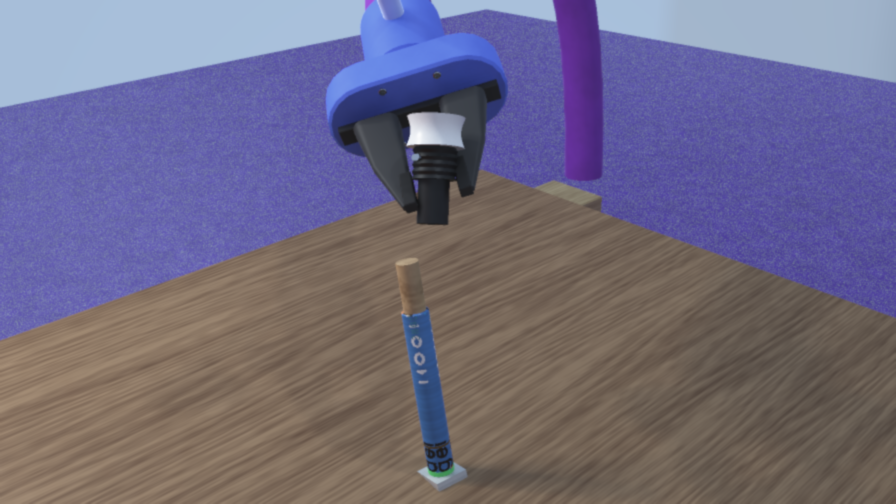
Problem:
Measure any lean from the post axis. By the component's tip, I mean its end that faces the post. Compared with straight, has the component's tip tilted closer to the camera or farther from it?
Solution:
Closer to the camera.

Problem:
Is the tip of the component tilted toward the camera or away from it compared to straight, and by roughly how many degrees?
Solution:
Toward the camera, 16.0°

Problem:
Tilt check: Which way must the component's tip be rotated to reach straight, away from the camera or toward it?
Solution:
The tip must be rotated 16.0° away from the camera.

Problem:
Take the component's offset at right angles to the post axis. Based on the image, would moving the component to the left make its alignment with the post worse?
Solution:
No

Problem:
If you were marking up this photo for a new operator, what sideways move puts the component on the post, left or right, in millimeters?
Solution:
Left, 18 mm

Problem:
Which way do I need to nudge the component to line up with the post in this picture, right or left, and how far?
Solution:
Left, 18 mm

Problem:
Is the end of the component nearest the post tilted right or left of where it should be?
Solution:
left

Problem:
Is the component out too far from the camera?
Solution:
No

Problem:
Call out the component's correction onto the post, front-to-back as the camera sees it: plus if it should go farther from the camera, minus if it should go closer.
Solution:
+8 mm
